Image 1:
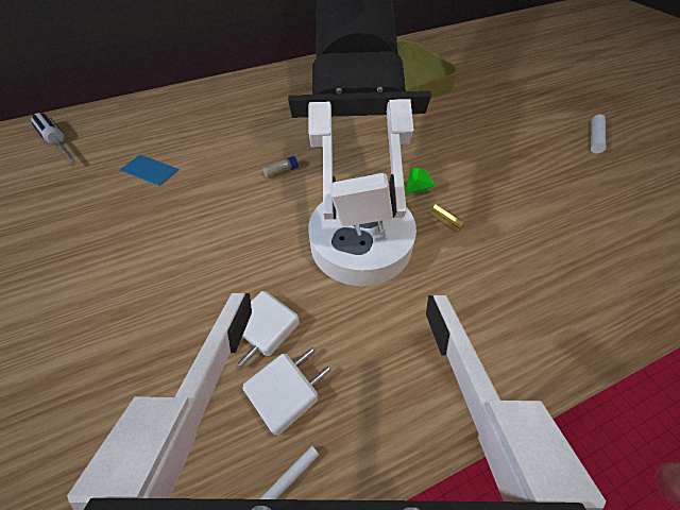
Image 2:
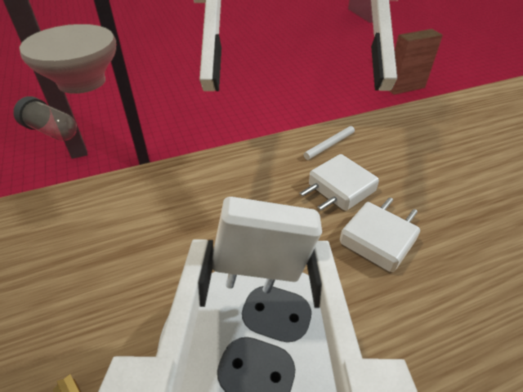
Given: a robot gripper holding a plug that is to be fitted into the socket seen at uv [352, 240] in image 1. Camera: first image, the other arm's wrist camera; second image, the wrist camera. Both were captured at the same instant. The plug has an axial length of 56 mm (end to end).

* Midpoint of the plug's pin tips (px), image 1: (370, 232)
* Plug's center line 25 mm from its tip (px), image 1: (365, 212)
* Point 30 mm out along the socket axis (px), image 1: (352, 217)
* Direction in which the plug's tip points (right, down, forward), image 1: [0.22, 0.57, 0.79]
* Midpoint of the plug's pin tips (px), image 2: (248, 287)
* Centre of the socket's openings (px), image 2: (276, 312)
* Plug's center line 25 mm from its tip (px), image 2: (258, 258)
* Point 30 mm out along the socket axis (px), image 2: (278, 280)
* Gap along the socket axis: 1.6 cm
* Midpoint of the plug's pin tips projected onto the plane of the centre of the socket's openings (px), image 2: (248, 304)
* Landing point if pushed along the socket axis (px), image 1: (369, 244)
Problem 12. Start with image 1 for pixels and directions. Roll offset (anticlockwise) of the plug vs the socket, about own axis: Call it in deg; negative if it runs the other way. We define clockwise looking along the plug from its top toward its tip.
19
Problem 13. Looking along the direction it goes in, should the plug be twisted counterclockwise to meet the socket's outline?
No.
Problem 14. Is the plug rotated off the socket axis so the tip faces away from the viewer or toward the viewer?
Away
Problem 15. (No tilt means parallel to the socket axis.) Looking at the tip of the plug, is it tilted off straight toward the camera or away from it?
Away
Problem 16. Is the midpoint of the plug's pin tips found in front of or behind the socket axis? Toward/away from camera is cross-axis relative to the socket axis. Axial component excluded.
In front
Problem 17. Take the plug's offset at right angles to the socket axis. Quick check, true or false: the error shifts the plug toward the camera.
True
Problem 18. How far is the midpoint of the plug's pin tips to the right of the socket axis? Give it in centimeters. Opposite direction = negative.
1.5
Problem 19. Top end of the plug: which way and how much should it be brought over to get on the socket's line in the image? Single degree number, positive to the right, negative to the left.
11°
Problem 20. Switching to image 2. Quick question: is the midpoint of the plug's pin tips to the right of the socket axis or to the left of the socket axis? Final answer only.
Left
